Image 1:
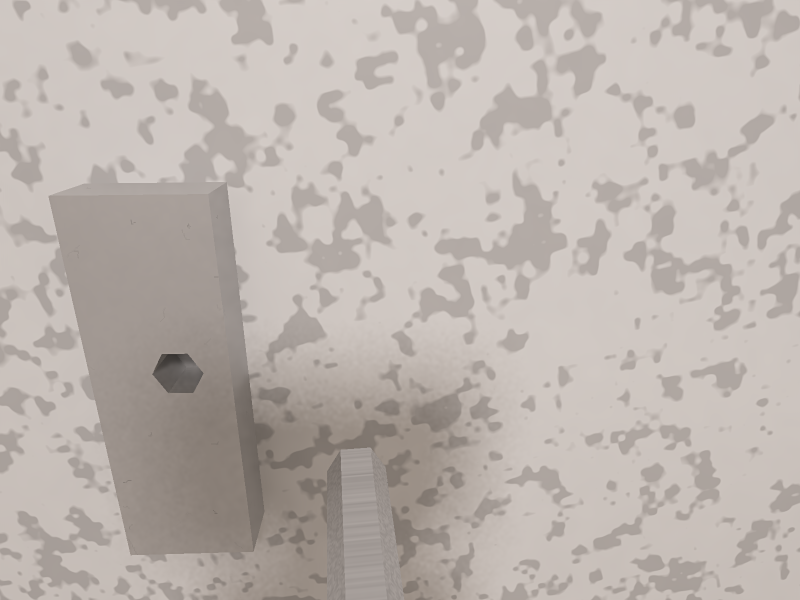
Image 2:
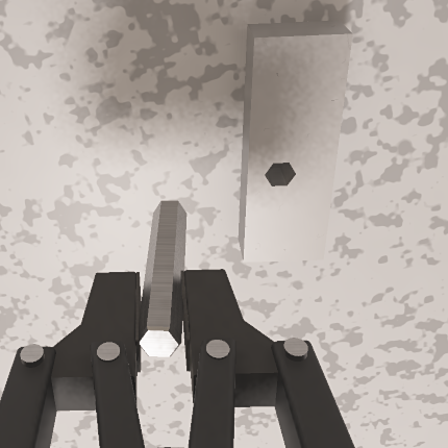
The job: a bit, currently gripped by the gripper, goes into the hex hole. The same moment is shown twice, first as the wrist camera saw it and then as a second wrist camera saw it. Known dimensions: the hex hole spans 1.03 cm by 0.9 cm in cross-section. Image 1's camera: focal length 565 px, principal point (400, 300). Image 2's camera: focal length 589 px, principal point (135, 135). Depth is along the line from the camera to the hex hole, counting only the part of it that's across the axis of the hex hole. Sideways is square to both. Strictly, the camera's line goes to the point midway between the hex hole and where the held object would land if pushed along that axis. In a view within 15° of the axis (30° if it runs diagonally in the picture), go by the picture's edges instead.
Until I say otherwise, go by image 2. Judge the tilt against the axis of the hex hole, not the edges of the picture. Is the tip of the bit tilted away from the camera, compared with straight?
Yes
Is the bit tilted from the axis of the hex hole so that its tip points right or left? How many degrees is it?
4 deg right
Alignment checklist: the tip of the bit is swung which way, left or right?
right
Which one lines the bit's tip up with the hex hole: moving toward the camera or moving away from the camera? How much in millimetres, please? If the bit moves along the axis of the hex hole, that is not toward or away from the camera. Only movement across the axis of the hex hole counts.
12.3 mm away
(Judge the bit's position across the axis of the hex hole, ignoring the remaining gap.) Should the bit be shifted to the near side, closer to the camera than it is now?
No
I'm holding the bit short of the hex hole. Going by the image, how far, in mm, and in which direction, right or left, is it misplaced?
35.3 mm, left
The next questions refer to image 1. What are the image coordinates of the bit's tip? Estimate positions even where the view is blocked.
(356, 466)
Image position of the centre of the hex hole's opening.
(177, 373)
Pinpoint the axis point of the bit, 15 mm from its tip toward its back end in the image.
(361, 537)
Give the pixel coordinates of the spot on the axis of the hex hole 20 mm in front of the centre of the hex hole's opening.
(138, 430)
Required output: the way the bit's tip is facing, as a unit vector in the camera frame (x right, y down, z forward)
[-0.12, -0.40, 0.91]
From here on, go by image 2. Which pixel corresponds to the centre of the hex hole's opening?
(280, 174)
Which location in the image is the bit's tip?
(170, 211)
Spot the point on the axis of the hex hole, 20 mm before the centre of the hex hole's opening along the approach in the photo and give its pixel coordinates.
(294, 209)
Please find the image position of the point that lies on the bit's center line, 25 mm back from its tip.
(165, 266)
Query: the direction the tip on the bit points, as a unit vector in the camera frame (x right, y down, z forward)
[0.10, -0.43, 0.90]
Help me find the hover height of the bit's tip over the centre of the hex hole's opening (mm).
25.4
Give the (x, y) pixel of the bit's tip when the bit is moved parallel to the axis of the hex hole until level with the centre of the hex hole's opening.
(167, 166)
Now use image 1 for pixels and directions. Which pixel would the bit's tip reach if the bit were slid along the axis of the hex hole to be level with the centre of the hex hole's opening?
(361, 389)
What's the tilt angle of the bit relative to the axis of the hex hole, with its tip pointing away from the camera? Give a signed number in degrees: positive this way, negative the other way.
-1
